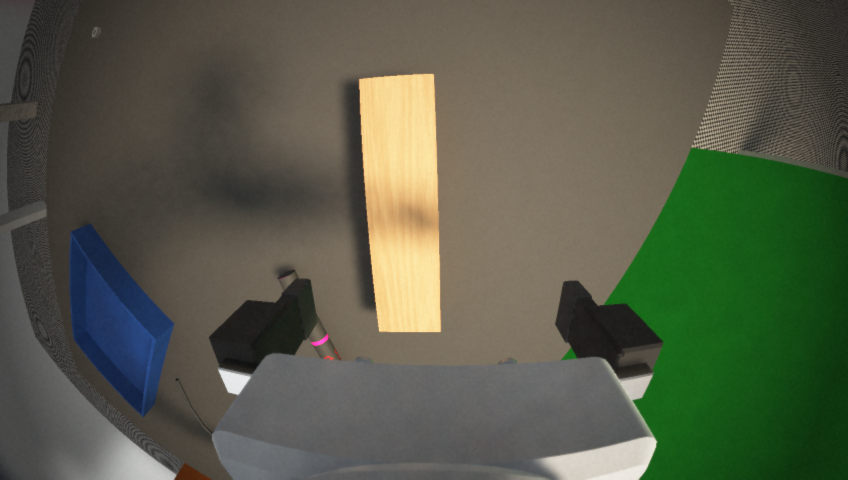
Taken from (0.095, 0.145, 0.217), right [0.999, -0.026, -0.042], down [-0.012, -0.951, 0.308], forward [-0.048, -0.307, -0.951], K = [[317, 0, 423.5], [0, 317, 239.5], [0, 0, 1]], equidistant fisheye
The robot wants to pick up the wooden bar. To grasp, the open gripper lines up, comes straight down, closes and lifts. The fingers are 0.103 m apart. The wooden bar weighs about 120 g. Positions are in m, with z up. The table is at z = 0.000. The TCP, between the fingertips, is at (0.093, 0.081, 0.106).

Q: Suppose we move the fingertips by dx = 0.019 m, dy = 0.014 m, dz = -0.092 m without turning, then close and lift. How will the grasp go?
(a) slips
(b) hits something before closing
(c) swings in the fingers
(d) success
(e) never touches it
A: b
